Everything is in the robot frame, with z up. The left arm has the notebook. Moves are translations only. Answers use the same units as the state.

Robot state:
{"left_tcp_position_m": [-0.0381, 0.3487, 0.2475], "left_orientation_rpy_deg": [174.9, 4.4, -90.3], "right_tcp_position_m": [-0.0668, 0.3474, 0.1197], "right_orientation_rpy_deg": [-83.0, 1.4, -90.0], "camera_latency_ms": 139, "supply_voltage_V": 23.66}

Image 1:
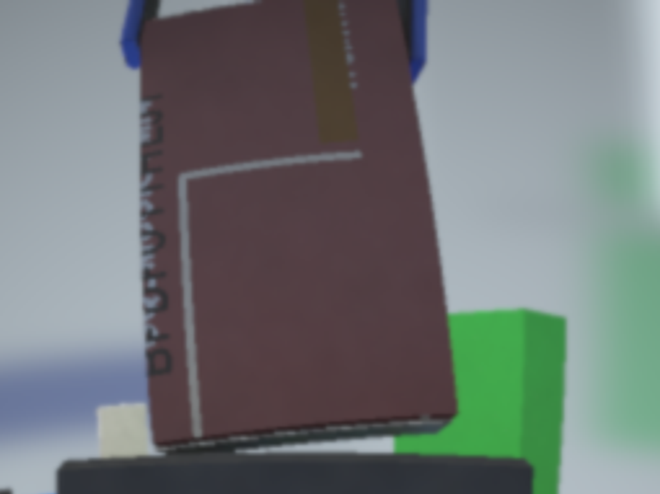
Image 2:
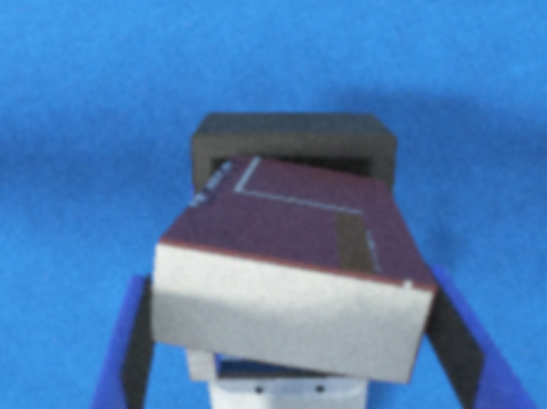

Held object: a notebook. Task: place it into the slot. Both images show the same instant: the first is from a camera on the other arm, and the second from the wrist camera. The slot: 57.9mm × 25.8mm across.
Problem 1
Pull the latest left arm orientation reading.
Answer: [174.9, 4.4, -90.3]
